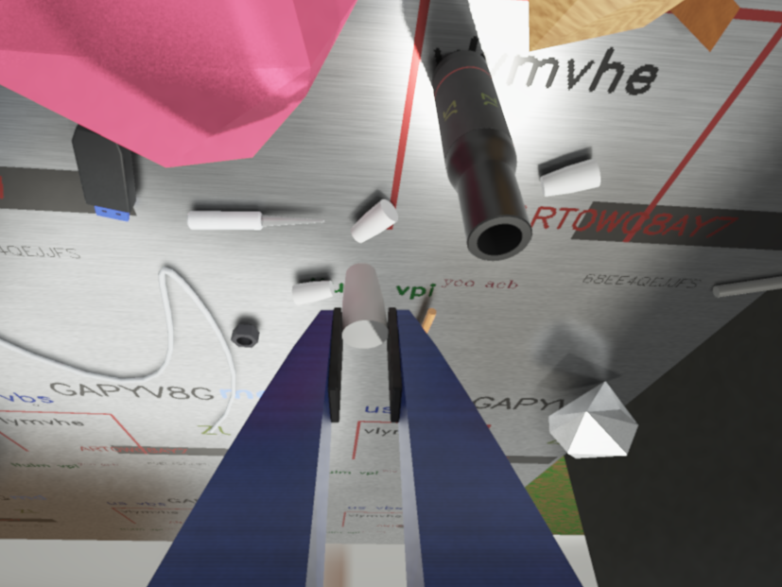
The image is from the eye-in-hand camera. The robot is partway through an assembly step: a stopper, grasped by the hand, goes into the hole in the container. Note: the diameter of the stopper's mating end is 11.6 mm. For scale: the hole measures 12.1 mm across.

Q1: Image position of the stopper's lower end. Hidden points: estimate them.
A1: (360, 274)
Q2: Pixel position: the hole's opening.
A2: (499, 240)
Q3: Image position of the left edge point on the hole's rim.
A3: (476, 243)
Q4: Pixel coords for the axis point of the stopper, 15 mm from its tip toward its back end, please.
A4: (363, 313)
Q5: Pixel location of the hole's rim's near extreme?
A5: (500, 223)
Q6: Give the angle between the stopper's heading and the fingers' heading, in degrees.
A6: 9
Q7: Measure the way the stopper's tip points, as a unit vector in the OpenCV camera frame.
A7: [-0.06, -0.77, 0.64]
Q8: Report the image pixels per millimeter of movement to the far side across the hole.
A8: 2.6
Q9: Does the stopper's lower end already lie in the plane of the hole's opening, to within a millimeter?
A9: yes
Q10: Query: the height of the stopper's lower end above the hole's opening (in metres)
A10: 0.0005
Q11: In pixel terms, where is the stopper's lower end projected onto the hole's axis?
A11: (499, 241)
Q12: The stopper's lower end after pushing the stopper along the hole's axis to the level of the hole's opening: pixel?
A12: (360, 272)
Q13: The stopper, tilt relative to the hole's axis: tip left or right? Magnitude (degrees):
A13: 4 degrees left
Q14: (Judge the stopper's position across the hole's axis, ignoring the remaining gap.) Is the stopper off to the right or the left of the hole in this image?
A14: The left
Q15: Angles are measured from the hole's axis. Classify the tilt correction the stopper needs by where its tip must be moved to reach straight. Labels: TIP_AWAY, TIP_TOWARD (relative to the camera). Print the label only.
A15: TIP_TOWARD
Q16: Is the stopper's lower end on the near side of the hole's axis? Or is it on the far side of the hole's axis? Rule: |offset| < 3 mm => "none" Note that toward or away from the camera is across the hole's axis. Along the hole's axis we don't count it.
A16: far side
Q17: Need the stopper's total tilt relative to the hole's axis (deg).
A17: 5
